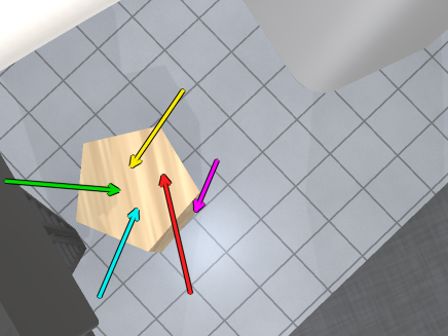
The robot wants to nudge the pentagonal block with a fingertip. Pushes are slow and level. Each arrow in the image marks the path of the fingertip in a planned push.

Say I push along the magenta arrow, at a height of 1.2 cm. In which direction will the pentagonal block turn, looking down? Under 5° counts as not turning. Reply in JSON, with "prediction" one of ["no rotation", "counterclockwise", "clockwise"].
{"prediction": "clockwise"}
